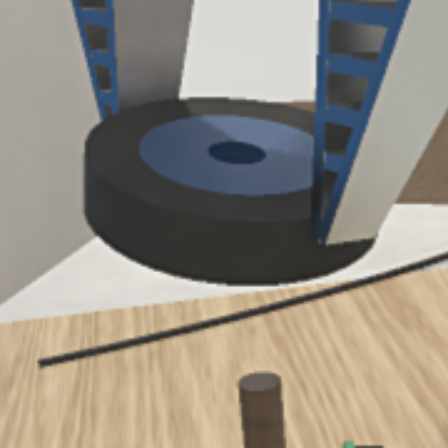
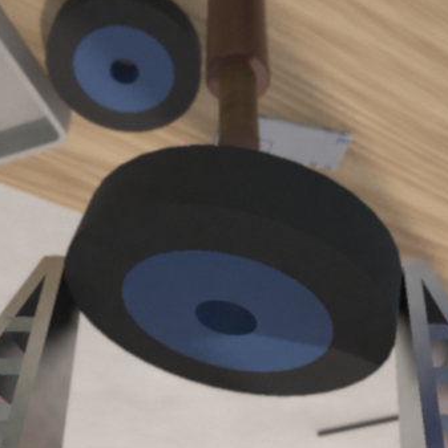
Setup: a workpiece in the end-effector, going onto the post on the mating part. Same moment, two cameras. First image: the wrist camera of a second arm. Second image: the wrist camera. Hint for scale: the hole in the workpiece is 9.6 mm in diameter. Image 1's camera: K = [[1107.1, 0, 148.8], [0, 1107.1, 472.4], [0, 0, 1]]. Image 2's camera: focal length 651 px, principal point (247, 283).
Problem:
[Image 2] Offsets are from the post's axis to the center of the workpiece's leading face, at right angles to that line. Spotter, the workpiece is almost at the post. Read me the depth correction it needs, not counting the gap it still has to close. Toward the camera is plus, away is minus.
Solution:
-3 mm
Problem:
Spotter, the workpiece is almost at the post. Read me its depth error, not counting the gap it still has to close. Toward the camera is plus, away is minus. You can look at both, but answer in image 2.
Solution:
+3 mm
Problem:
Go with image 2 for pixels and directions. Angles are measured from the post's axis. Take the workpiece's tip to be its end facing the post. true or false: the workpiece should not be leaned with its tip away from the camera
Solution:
false
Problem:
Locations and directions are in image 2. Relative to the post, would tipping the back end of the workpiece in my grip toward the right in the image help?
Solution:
Yes
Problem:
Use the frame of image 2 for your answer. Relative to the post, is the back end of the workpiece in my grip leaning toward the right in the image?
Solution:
No
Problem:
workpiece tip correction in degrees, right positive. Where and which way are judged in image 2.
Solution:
-13
